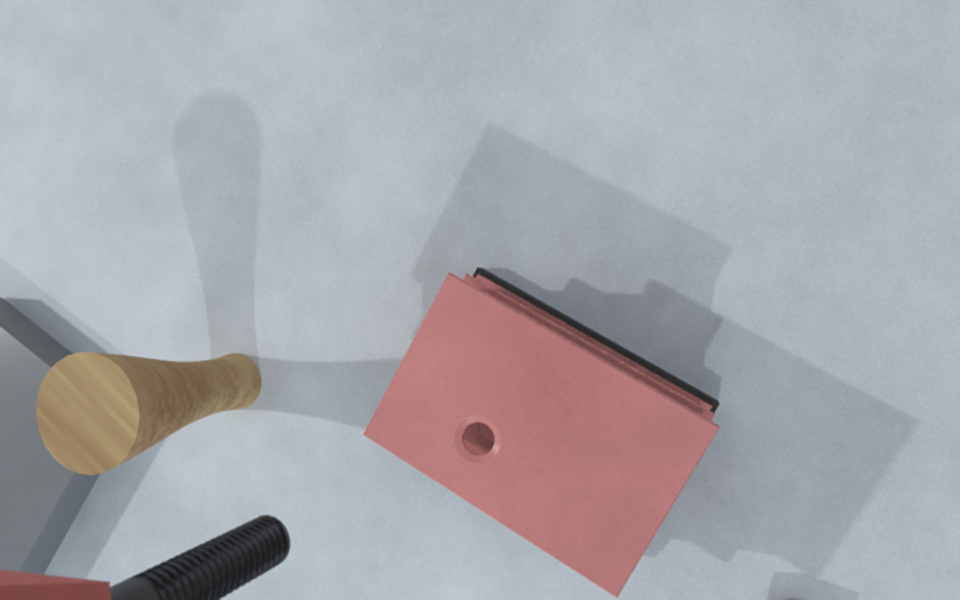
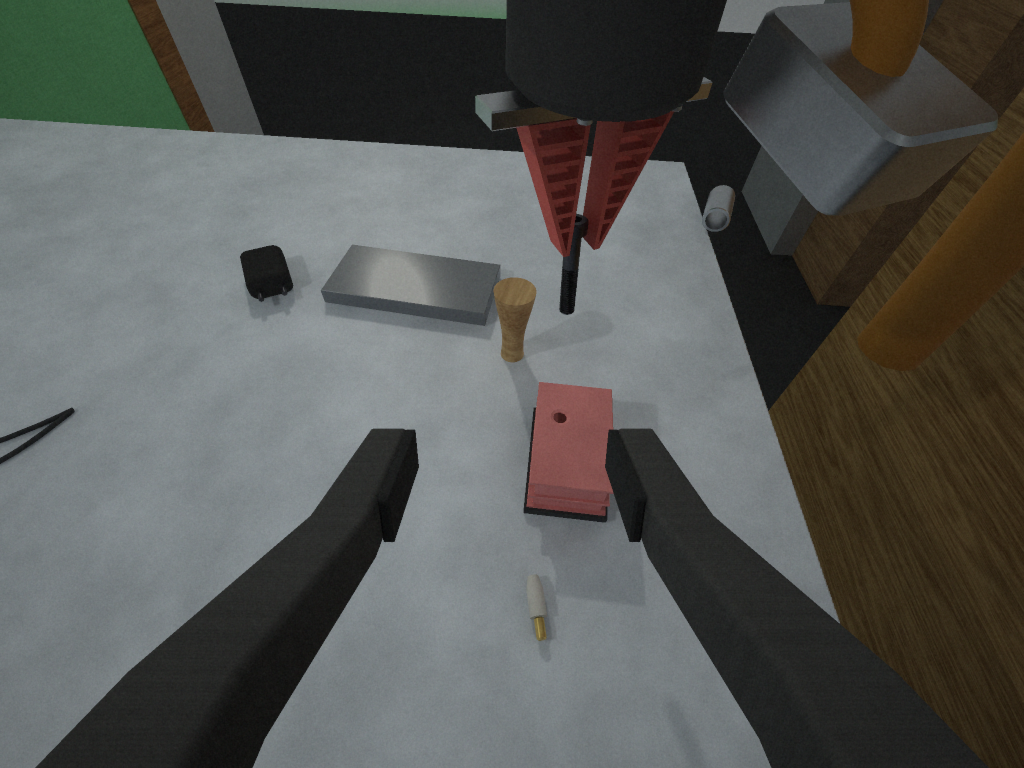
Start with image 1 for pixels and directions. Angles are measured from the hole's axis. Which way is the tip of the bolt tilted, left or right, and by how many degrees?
Right, 6 degrees
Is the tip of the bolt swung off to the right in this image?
Yes.
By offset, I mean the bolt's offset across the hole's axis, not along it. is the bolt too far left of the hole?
yes
